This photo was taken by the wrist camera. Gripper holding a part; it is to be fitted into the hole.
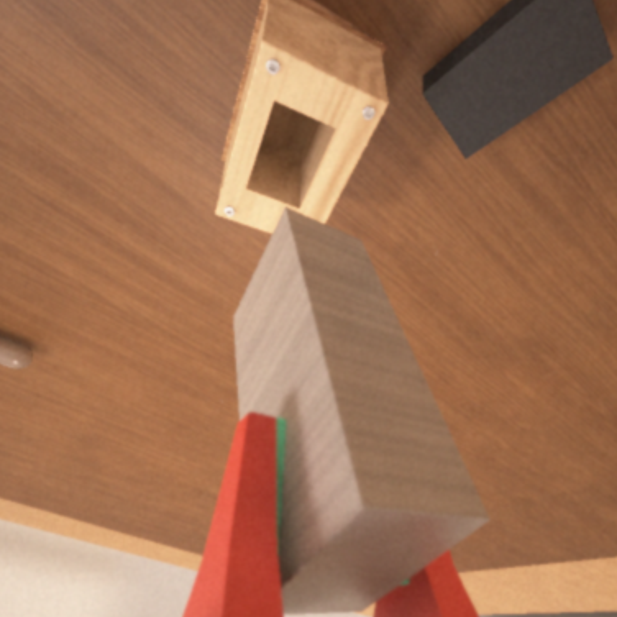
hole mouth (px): (288, 160)
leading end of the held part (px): (294, 279)
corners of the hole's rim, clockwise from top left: (274, 100), (336, 128), (299, 208), (245, 188)
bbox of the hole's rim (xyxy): [245, 100, 336, 208]
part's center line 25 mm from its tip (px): (307, 333)
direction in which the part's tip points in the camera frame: [-0.19, -0.72, 0.67]
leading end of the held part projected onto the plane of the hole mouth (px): (301, 135)

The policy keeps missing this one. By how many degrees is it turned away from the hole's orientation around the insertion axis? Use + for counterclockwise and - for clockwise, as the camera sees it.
-6°

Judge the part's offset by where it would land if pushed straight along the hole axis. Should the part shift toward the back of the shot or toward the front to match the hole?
Toward the back

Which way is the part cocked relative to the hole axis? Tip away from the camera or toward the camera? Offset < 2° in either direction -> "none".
away

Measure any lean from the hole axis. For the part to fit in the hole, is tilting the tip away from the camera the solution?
No

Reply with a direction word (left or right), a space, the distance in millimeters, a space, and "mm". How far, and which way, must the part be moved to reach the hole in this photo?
left 4.5 mm

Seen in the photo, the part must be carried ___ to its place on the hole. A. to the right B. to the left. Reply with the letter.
B

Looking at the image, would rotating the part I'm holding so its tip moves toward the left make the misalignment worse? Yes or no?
Yes

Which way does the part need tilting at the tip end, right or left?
Right
